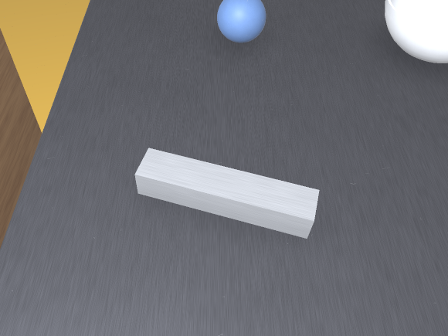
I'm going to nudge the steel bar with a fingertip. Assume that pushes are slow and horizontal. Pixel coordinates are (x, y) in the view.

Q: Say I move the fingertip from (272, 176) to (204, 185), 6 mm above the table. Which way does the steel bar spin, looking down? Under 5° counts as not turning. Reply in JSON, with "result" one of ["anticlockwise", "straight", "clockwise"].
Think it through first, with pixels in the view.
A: In the view, it goes mostly left.
The center of mass is at (225, 191). Projected to the push's height, it's at (224, 197).
The push's line passes above the center of mass.
Pushing left, above the center of mass, turns it counterclockwise.
Answer: {"result": "anticlockwise"}
